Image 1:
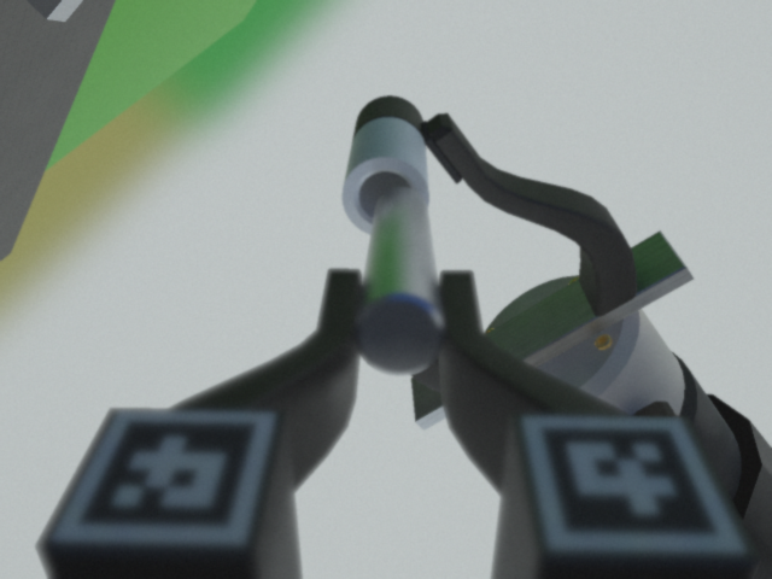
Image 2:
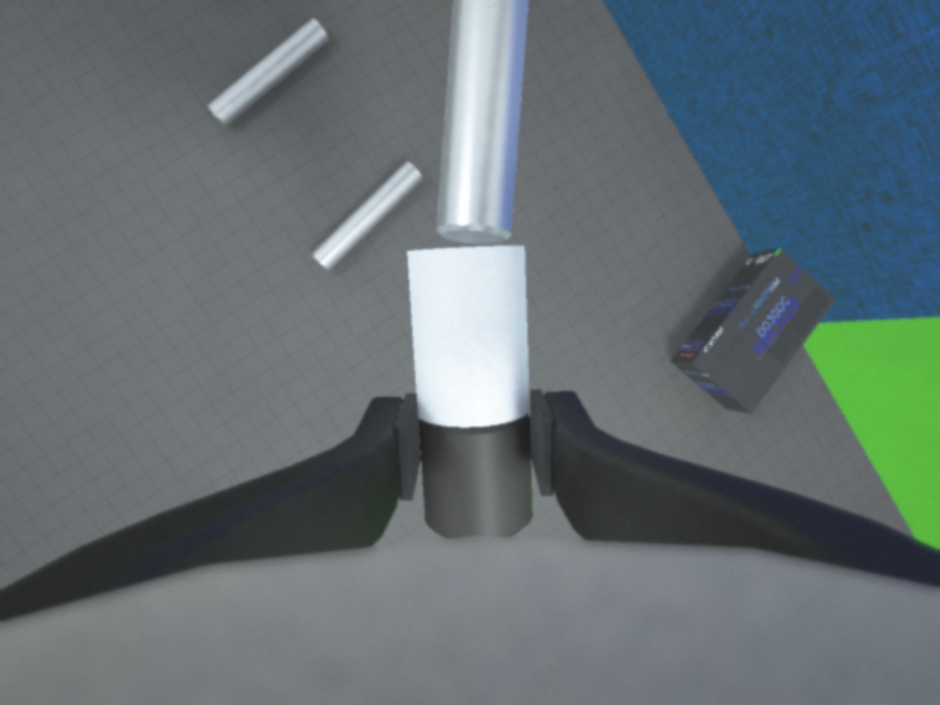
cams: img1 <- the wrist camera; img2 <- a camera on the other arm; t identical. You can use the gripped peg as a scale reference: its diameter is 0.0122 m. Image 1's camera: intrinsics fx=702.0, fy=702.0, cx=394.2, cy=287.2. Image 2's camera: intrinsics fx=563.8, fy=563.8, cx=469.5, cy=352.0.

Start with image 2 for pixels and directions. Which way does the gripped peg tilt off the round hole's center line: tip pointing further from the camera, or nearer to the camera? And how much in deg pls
nearer, 9 degrees

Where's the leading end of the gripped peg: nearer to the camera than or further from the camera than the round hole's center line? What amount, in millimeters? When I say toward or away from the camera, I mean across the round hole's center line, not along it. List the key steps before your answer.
Image 2: tip at (473, 237), round hole at (466, 248)
Image 1: tip at (401, 212), round hole at (385, 198)
Let g be the gap along the axis, d the offset away from image 2's camera, and s the offset to the right in image 2
s ≈ 1.3 mm
In image 2 it looks 1.8 mm out along the axis: 1.0 g - 0.02 d = 1.8
In image 1 it looks 2.9 mm out along the axis: 0.41 g - 0.69 d - 0.59 s = 2.9
Solving: g = 1.7 mm, d = -4.3 mm
Final answer: nearer, 4.3 mm

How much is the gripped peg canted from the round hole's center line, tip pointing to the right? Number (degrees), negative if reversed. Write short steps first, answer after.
Tip at (473, 237)
30 mm back along its center line: (486, 53)
If it were straight, that would be at (464, 39)
The difference has a component of 22.6 px to the right
At about 6.31 px/mm, that's 22.6 / 6.31 = 3.6 mm
Its rear end leans asin(3.6 / 30) = 7° that way, so its tip points to the left
Final answer: -7

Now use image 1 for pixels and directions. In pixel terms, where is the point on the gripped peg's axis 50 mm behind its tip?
(400, 286)

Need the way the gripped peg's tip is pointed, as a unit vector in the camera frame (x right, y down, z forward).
[0.01, -0.34, 0.94]

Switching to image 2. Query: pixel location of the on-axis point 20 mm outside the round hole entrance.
(460, 125)

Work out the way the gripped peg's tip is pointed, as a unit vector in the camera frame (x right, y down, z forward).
[-0.07, 1.00, 0.00]

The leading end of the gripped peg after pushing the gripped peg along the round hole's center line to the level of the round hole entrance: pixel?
(473, 248)

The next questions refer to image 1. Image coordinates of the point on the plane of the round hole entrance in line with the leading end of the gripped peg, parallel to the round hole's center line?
(401, 209)
